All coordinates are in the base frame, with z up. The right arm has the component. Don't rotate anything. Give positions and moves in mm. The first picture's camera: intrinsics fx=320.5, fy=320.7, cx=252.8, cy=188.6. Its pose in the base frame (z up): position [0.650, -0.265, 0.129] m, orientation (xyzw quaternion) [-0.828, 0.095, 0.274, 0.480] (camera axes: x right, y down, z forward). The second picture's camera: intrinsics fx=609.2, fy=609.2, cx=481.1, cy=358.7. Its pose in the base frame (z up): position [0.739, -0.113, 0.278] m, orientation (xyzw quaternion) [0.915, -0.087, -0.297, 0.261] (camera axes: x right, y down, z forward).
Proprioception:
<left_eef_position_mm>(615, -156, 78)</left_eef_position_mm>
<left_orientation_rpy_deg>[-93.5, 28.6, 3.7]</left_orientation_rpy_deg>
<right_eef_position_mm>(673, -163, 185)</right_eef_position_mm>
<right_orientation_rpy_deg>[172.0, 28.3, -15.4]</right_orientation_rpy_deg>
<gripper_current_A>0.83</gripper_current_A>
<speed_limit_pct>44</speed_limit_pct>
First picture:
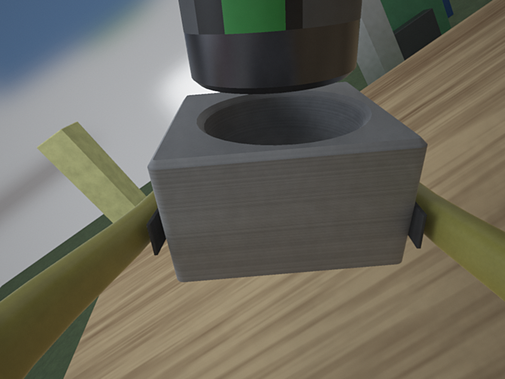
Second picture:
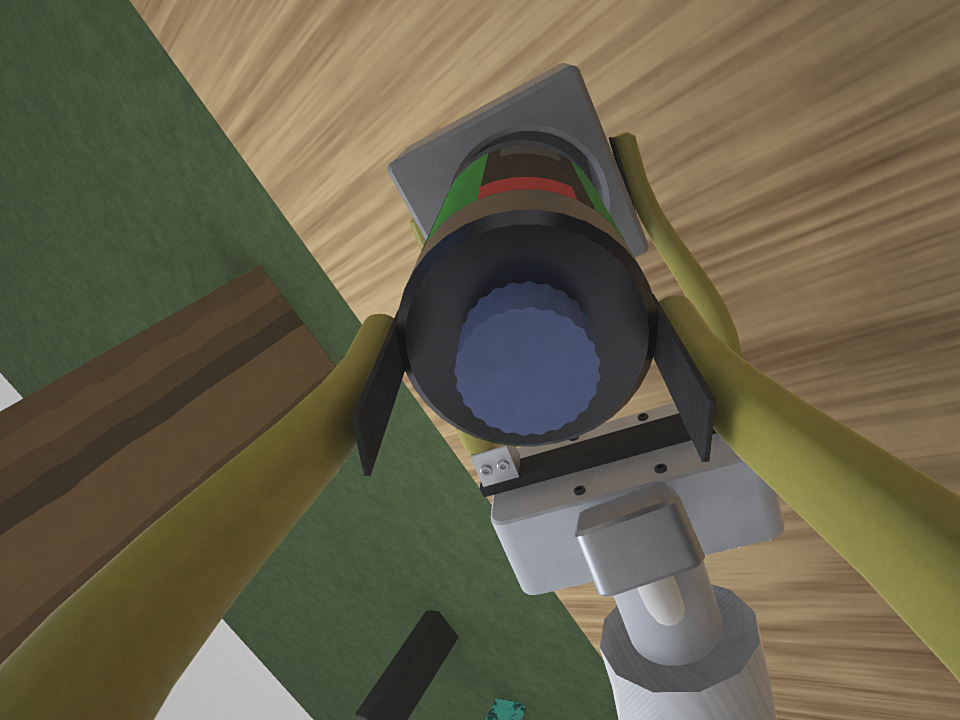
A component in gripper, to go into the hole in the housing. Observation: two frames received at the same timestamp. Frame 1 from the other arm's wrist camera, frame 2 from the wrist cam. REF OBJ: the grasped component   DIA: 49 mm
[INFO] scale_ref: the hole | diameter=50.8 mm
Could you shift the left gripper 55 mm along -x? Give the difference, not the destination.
(-55, 0, 0)
